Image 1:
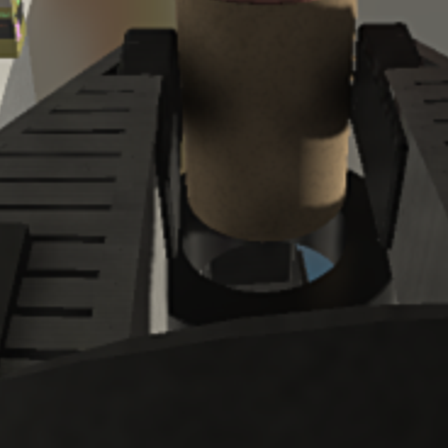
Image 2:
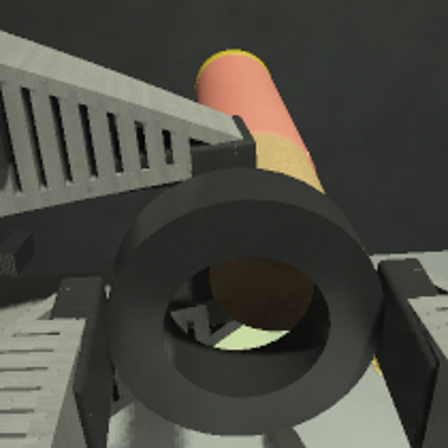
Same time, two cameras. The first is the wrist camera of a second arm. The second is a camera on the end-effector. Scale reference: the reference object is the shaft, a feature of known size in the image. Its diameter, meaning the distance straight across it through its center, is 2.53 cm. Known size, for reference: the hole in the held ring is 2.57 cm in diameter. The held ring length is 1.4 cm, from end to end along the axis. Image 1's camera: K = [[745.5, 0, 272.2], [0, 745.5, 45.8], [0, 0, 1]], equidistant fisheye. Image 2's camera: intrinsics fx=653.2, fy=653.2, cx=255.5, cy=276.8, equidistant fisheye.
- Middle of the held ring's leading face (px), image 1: (264, 232)
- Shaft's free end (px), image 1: (266, 189)
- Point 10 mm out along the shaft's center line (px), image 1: (266, 236)
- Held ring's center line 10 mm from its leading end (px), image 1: (267, 277)
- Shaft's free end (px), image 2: (281, 272)
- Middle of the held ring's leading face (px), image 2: (239, 287)
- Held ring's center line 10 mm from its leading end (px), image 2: (245, 319)
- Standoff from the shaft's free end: 2.6 mm
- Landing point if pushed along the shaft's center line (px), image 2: (238, 279)
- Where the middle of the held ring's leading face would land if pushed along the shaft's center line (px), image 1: (264, 219)
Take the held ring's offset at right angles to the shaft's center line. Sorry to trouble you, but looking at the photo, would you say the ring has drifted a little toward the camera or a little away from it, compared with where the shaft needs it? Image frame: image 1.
toward
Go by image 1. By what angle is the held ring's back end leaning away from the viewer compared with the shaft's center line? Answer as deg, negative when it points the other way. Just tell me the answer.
1
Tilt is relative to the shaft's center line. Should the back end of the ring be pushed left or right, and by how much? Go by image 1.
Left, 2°
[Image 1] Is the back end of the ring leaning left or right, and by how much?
Right, 2°
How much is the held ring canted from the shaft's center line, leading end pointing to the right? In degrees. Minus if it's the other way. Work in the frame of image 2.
-1
